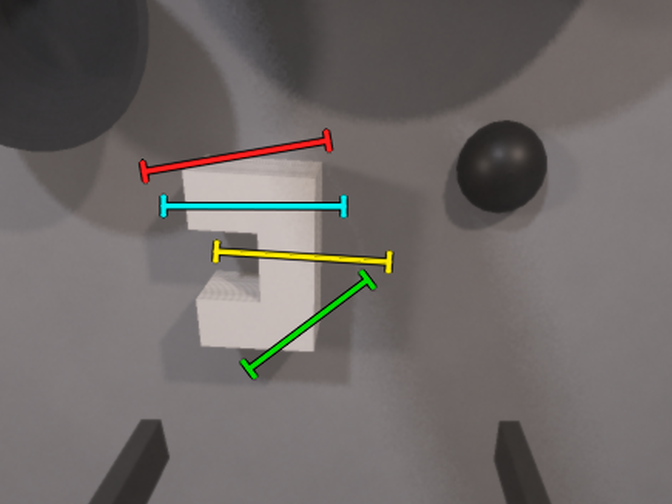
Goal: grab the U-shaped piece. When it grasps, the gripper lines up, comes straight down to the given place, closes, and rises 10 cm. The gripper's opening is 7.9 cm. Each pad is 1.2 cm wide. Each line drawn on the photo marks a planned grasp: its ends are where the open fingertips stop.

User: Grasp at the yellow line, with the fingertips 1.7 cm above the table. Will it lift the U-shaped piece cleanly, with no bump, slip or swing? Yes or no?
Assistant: Yes
